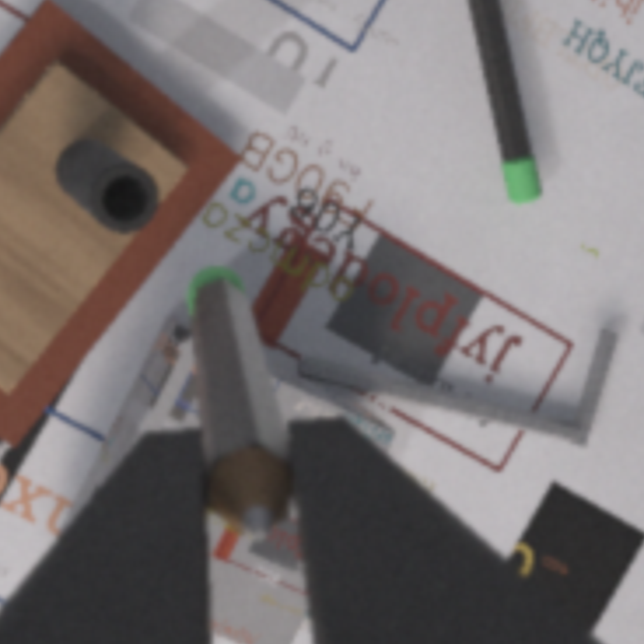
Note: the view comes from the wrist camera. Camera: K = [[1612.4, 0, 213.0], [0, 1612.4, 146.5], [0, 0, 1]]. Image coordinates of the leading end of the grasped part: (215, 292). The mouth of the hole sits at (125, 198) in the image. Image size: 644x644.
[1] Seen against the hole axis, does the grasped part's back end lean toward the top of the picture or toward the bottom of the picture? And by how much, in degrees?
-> Up, 2 degrees

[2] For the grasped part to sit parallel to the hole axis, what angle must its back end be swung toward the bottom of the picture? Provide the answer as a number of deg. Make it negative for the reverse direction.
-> 2

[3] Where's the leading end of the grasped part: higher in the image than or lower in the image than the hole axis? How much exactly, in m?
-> Lower, 0.0028 m

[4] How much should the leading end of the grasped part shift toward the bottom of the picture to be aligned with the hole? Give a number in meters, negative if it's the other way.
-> -0.0028

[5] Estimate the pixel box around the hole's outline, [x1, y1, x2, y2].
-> [101, 175, 148, 222]

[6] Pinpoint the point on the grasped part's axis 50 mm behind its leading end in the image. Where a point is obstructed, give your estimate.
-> (228, 363)

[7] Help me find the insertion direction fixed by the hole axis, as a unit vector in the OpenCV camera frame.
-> [-0.23, -0.10, 0.97]

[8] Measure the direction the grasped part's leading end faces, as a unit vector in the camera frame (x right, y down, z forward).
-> [-0.03, -0.08, 1.00]

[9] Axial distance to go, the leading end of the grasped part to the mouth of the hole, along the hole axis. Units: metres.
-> Can't tell exactly from nearly end-on: about 0.0640 to 0.0970 m. A look from the side would settle it.

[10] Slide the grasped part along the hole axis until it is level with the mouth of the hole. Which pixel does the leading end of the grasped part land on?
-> (117, 213)

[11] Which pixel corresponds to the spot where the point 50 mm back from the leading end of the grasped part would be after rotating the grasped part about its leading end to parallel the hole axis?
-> (314, 372)

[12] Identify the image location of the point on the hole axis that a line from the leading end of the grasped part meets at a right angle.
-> (226, 273)
